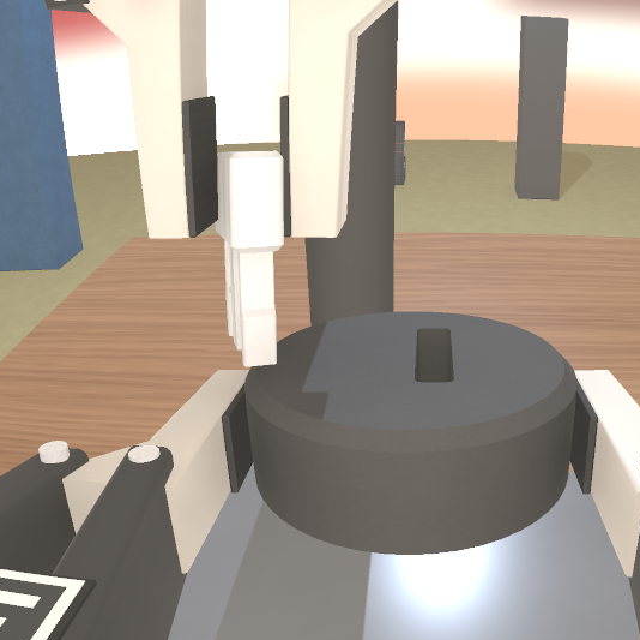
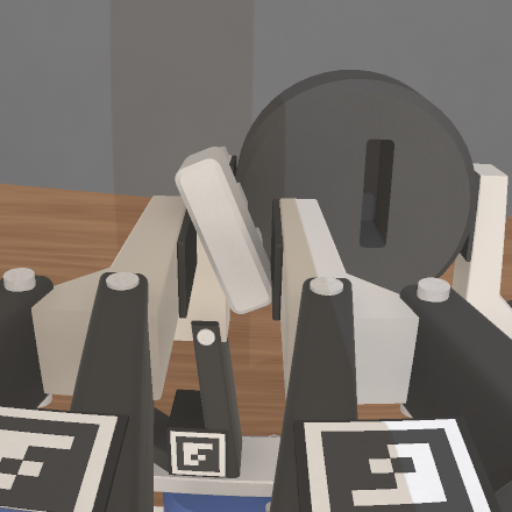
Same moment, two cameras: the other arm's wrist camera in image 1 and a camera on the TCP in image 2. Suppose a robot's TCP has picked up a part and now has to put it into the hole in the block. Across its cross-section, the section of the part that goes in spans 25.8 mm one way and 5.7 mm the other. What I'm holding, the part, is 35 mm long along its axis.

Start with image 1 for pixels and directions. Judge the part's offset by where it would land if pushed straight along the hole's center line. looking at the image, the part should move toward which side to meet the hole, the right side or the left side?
the right side

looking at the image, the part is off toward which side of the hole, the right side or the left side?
the left side

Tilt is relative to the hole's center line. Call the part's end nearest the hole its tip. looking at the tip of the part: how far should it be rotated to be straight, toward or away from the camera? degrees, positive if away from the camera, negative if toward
+4.3°

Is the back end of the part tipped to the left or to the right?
right

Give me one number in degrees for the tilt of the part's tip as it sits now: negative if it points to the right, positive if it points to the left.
+1.8°

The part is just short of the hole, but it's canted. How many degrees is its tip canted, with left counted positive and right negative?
+1.8°
